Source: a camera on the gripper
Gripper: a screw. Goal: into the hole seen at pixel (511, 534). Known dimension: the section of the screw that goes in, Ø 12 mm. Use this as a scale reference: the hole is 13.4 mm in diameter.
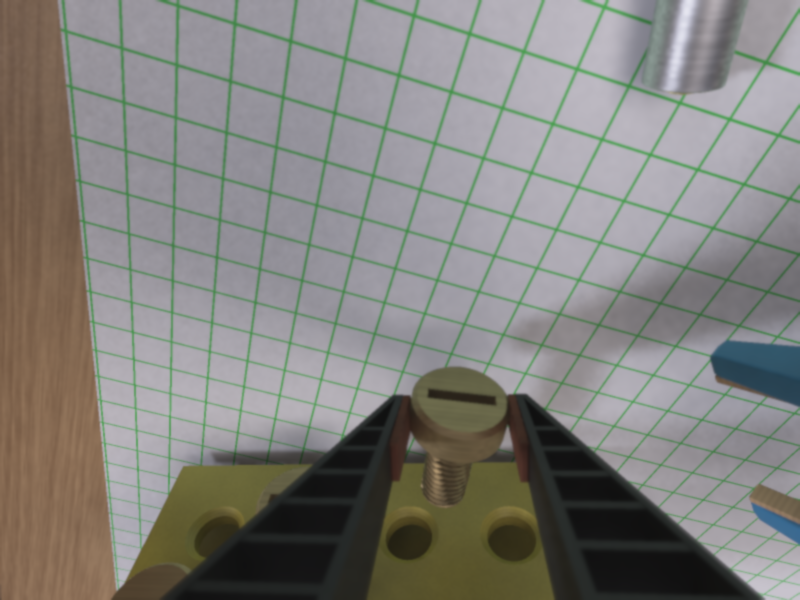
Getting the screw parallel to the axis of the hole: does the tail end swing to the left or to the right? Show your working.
Tip at (442, 489)
30 mm back along its center line: (459, 410)
If it were straight, that would be at (433, 409)
The difference has a component of 25.2 px to the right
At about 4.31 px/mm, that's 25.2 / 4.31 = 5.8 mm
Its tail end leans asin(5.8 / 30) = 11° that way, so its tip points to the left
Answer: left

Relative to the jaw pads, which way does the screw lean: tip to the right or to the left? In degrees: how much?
left, 10 degrees

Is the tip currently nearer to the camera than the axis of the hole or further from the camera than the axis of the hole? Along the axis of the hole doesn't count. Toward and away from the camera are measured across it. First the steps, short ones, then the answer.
Tip at (442, 489), hole at (511, 534)
Gap along the axis ≈ 17.8 mm
Pushed straight in, it lands at (447, 527)
Its miss has a component of 6.8 px further from the camera
Scale that way ≈ 3.32 px/mm
Offset = 6.8 / 3.32 = 2.0 mm
Answer: further

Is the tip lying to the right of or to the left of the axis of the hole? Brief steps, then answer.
Tip at (442, 489), hole at (511, 534)
Gap along the axis ≈ 17.8 mm
Pushed straight in, it lands at (447, 527)
Its miss has a component of 64.1 px to the left
Scale that way ≈ 3.59 px/mm
Offset = 64.1 / 3.59 = 17.9 mm
Answer: left
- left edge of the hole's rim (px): (487, 534)
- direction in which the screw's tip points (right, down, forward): [-0.09, 0.81, 0.58]
